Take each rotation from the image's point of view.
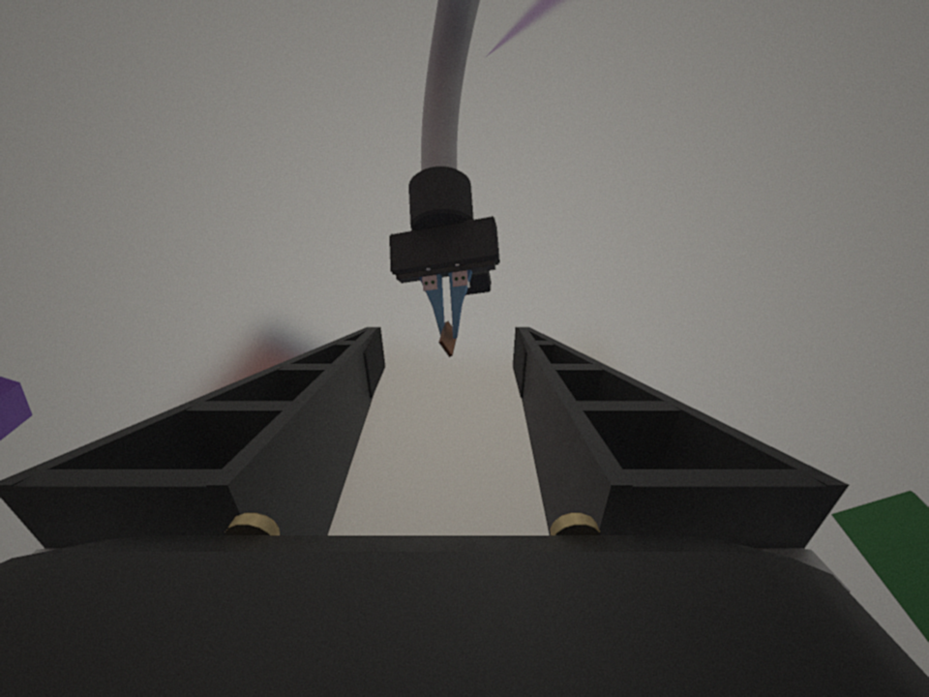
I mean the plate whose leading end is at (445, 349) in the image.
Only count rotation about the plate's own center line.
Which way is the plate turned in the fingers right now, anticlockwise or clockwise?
Anticlockwise

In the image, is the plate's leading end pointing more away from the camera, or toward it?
Toward

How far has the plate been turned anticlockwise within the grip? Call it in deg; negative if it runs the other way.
21.2
